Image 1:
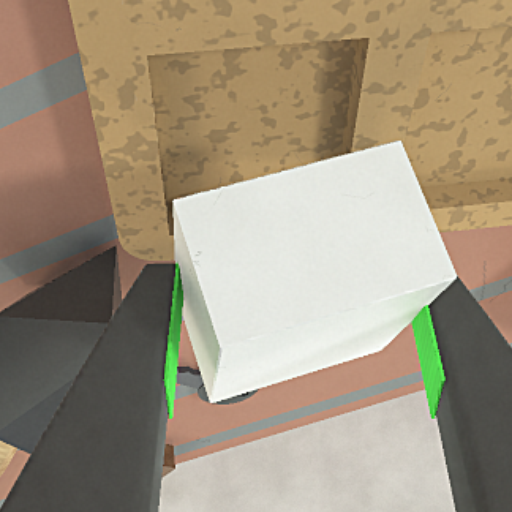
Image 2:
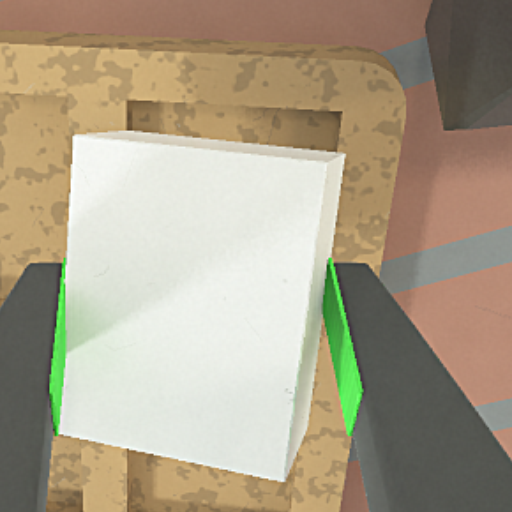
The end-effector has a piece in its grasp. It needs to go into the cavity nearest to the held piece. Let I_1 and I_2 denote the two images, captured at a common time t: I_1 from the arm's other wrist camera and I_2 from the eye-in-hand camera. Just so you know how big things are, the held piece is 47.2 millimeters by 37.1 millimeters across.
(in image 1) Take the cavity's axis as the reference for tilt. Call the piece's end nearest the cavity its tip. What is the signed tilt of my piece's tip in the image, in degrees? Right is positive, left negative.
-8°
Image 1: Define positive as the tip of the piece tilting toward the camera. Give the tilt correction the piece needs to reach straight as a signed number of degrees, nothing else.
-19
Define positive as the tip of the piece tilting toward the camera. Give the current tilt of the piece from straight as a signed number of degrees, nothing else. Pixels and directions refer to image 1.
19
